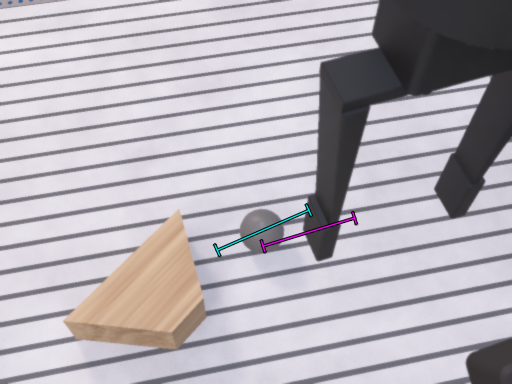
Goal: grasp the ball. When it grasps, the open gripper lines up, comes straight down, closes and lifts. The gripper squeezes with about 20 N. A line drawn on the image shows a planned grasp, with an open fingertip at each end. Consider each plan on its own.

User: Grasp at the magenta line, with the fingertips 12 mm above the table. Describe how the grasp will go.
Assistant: A finger hits the ball on the way in.

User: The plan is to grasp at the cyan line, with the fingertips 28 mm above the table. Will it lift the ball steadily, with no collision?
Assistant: No.
